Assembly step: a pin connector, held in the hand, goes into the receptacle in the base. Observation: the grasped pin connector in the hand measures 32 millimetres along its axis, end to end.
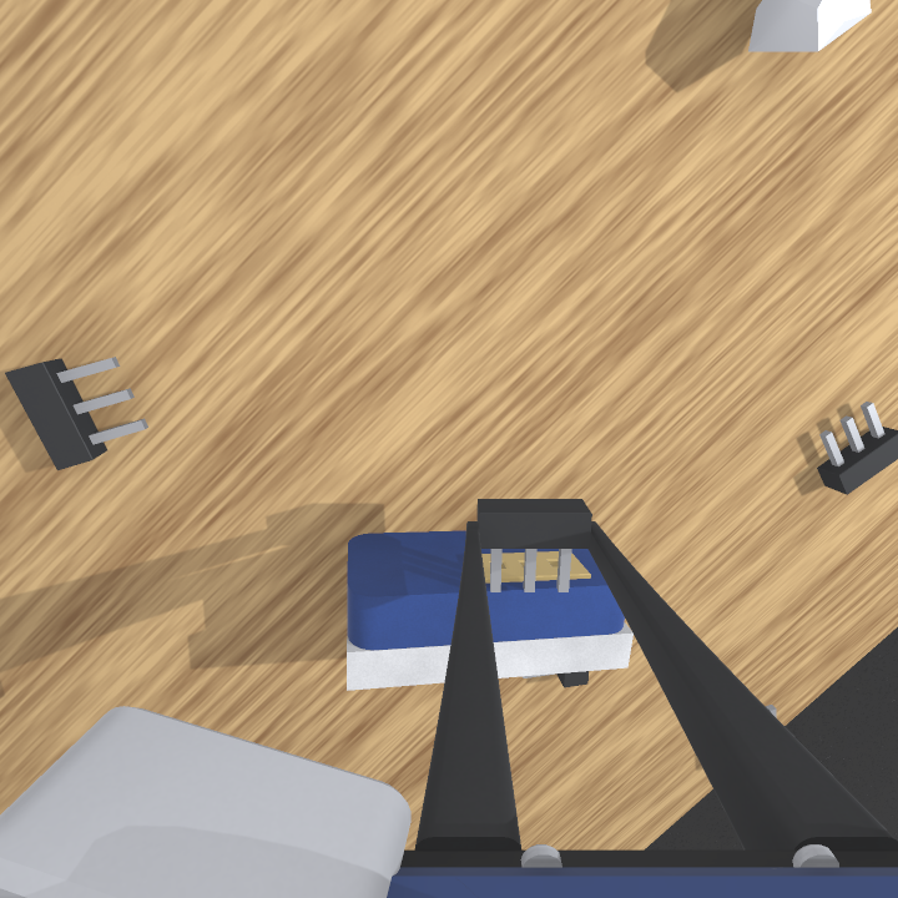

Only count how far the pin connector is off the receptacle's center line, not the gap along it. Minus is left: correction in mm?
-1.2 mm
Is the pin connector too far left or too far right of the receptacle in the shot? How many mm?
Right, 1.2 mm
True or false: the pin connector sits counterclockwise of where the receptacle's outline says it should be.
False.
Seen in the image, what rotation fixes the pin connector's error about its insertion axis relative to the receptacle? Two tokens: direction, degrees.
anticlockwise 10
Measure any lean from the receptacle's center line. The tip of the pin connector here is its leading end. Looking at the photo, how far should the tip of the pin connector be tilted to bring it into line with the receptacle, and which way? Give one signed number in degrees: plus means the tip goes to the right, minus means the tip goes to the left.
-3°
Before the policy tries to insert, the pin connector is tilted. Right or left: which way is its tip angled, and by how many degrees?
Right, 3 degrees
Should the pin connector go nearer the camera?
No
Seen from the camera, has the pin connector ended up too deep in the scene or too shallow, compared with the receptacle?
Too shallow
